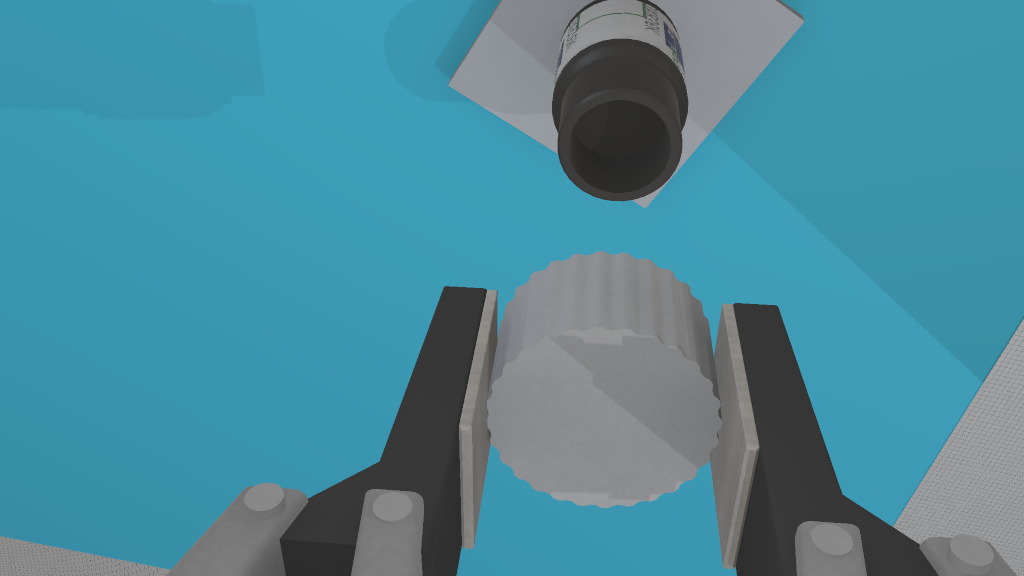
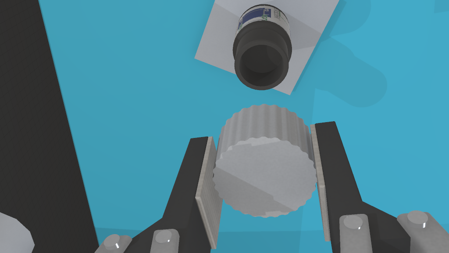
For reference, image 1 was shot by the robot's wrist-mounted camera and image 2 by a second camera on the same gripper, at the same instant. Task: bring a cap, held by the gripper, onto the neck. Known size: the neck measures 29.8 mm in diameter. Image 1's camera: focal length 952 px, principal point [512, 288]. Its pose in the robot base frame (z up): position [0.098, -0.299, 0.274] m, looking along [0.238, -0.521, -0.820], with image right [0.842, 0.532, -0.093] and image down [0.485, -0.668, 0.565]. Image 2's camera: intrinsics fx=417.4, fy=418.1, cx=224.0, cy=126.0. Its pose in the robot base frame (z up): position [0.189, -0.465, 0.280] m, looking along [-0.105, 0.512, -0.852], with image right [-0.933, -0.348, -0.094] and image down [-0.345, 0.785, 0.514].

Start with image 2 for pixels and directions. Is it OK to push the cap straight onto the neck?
Not yet. Shift the cap 2.8 mm to the left. Then push it straight on.
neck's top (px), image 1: [619, 147]
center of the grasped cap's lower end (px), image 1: [603, 341]
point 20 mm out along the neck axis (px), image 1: [619, 188]
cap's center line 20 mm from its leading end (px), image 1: [602, 417]
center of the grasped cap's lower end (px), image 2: [264, 144]
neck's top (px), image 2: [261, 66]
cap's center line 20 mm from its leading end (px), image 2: [264, 177]
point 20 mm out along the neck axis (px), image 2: [260, 81]
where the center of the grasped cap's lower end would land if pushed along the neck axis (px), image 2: [266, 66]
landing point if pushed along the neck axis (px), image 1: [608, 144]
